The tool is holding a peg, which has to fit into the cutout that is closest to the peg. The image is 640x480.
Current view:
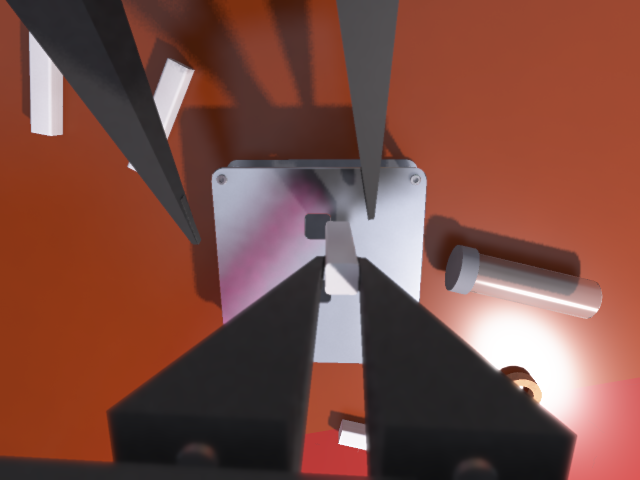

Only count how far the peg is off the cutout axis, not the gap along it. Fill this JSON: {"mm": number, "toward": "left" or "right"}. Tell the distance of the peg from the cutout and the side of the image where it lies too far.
{"mm": 10, "toward": "right"}

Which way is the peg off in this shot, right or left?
It's off to the right.

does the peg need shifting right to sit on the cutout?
no

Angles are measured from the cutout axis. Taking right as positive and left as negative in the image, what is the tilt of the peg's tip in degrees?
-2.4°

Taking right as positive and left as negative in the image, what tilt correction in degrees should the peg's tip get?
2.4°
